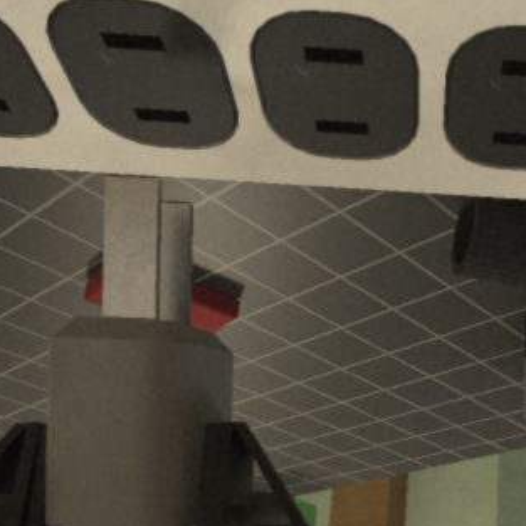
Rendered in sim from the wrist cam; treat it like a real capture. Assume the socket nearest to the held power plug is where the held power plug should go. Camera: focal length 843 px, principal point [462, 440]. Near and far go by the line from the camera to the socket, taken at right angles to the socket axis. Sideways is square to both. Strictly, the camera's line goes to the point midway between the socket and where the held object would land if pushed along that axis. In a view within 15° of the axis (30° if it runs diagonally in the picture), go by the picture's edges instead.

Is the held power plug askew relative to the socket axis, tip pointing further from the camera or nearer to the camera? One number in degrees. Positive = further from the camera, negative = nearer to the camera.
-20
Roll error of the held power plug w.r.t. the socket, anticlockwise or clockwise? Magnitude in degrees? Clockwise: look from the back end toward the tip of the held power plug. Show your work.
Across its tip, its midline runs from [127, 188] to [176, 190]
Matched to the socket, that would run from [127, 188] to [177, 190]
So it's rolled about 1° anticlockwise
=> Anticlockwise, 1 degree
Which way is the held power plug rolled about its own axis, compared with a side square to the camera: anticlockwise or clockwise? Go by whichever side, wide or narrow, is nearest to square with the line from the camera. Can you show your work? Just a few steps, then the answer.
Across its tip, its midline runs from [127, 188] to [176, 190]
Square to the camera, that would run from [125, 186] to [178, 192]
So it's rolled about 19° anticlockwise
=> Anticlockwise
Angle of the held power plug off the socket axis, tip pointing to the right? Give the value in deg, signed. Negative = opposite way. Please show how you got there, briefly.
Tip at [152, 189]
30 mm back along its center line: [147, 423]
If it were straight, that would be at [110, 405]
The difference has a component of 42.5 px to the right
At about 8.73 px/mm, that's 42.5 / 8.73 = 4.9 mm
Its back end leans asin(4.9 / 30) = 9° that way, so its tip points to the left
=> -9
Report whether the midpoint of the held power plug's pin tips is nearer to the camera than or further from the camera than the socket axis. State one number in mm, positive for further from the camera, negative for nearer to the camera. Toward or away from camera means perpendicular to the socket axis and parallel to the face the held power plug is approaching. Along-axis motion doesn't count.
4.2
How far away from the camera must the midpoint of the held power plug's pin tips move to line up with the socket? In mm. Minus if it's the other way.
-4.2
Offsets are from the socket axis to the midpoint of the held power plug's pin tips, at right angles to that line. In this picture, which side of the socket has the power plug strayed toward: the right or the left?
It has strayed toward the right.
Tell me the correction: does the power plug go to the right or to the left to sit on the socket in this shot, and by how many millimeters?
To the left, 2.9 millimeters
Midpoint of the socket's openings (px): [148, 80]
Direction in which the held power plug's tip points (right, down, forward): [0.04, -1.00, -0.04]
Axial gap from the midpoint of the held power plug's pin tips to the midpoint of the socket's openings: 12.8 mm
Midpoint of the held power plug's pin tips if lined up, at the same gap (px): [131, 163]
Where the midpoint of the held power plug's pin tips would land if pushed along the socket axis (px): [167, 109]
